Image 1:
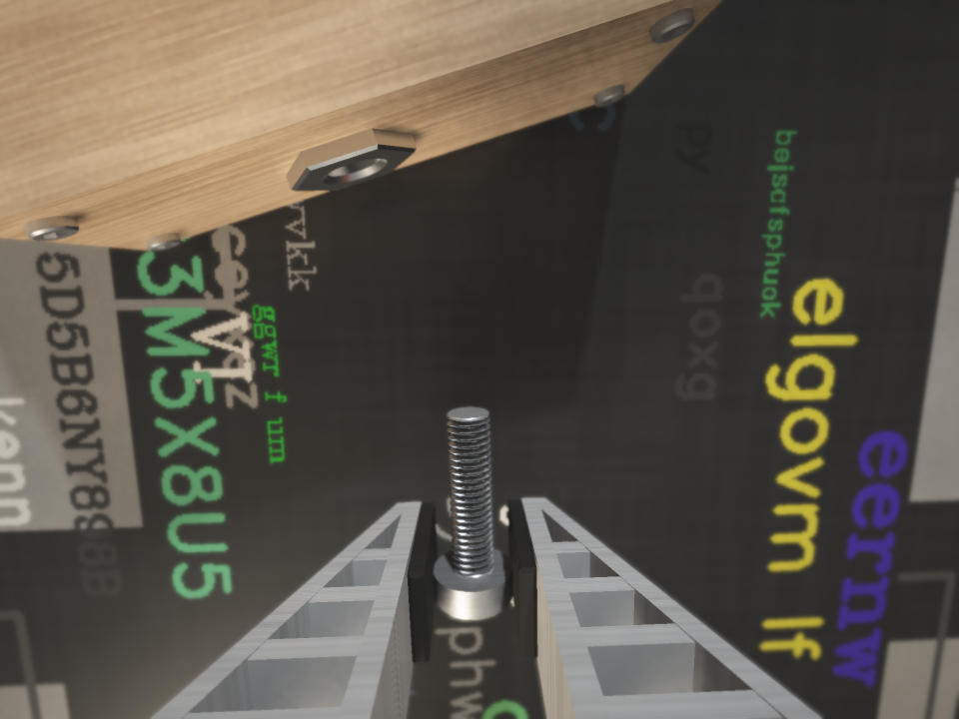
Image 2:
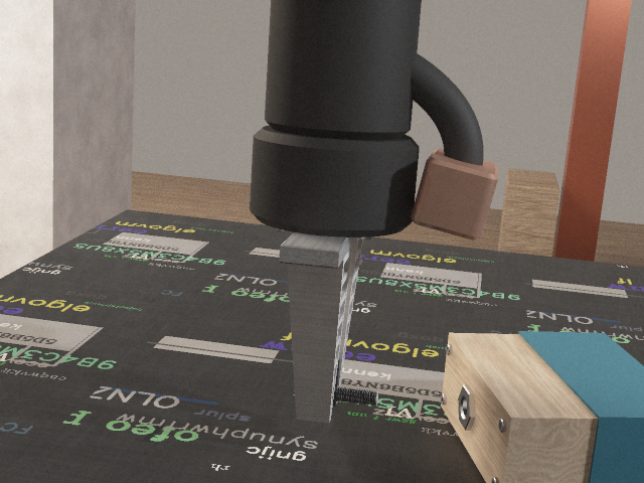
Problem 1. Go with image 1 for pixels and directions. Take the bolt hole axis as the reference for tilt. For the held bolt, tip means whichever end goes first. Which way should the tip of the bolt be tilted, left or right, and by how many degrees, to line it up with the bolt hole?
Left, 16 degrees
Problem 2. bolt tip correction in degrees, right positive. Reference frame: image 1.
-16
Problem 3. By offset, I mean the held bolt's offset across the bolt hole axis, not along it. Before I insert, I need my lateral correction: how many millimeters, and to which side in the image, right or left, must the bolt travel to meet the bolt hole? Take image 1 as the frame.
4 mm, left
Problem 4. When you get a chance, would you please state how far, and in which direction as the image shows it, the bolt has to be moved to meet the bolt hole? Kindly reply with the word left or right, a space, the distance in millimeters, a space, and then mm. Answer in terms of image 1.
left 4 mm
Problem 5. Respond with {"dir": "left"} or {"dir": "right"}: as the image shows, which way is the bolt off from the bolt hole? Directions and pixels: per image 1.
{"dir": "right"}
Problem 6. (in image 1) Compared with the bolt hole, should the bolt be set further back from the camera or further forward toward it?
Further back
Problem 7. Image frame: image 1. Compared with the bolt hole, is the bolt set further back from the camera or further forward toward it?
Further forward
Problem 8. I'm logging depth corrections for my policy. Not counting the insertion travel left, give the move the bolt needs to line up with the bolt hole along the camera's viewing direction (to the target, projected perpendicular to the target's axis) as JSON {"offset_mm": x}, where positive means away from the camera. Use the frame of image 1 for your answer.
{"offset_mm": 5}
